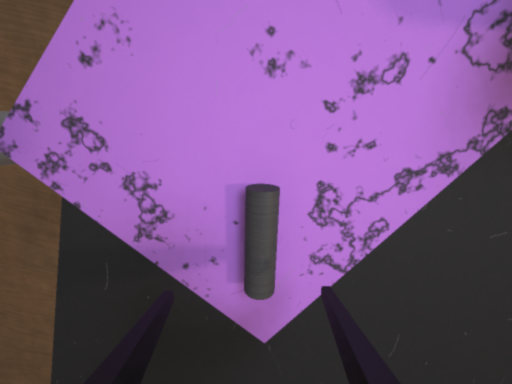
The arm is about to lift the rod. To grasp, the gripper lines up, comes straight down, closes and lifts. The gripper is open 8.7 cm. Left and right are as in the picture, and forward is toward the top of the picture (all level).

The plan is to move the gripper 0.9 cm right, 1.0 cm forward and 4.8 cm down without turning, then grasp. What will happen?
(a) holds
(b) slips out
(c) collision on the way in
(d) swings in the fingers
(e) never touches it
a

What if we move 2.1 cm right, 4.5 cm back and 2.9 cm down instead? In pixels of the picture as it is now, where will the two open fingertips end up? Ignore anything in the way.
(219, 318) and (333, 315)

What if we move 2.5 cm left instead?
(131, 294) and (278, 290)

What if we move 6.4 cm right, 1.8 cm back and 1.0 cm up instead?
(283, 334) and (438, 331)
